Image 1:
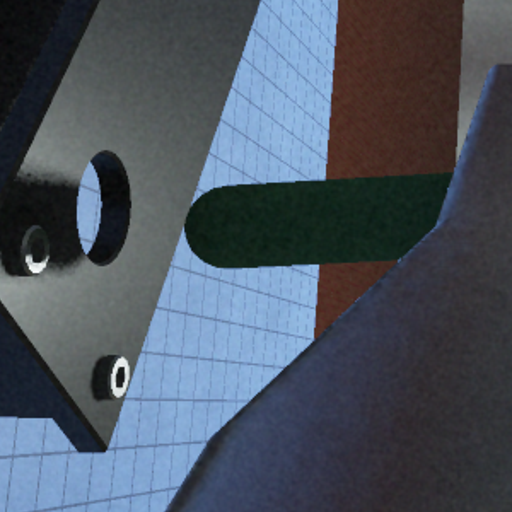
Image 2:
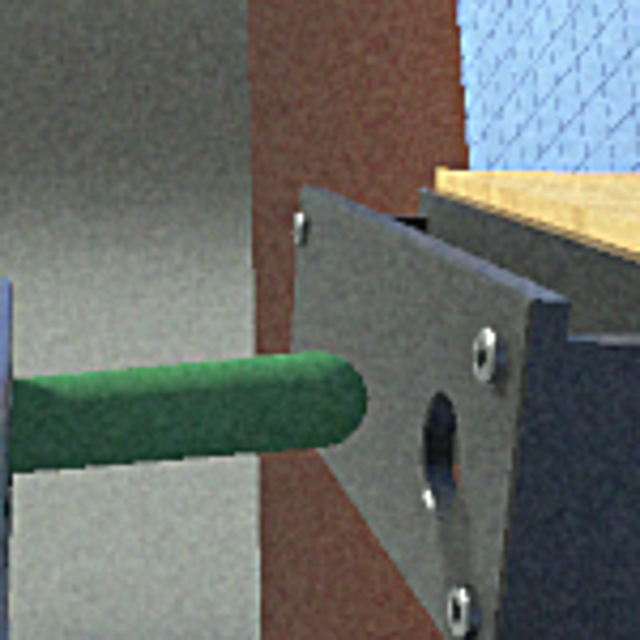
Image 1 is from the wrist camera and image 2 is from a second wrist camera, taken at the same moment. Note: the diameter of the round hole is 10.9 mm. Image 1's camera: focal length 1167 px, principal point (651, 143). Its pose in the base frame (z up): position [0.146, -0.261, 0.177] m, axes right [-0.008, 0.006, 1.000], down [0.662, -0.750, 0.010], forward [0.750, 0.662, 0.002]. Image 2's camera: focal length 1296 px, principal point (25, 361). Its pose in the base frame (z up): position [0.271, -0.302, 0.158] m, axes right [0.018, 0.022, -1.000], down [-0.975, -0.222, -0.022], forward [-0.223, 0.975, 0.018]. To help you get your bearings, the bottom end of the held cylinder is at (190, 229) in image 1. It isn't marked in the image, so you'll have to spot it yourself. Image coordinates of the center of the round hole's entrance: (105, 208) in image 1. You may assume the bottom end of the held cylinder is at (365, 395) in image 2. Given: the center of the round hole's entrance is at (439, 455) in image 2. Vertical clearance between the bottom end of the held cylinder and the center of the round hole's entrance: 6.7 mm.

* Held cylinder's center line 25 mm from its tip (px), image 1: (425, 216)
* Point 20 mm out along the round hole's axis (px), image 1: (305, 210)
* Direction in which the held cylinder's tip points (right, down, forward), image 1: [-0.99, 0.06, 0.09]
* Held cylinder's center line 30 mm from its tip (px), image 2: (32, 424)
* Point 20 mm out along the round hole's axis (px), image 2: (215, 449)
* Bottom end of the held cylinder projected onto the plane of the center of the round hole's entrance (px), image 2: (440, 397)
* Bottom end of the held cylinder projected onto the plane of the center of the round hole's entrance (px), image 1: (125, 228)

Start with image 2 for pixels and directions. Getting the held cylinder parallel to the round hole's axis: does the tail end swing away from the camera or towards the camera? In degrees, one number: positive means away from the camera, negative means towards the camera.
-1

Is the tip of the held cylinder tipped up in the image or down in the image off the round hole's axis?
Up
